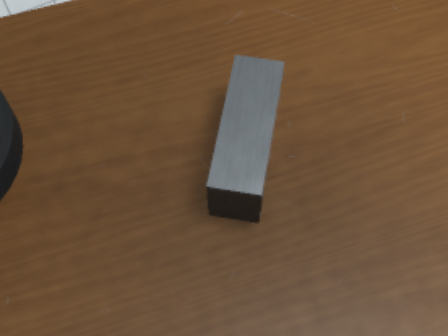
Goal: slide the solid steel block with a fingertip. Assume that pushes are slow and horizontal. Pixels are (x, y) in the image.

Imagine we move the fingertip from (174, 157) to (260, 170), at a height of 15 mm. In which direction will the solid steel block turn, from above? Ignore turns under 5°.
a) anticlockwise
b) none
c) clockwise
a
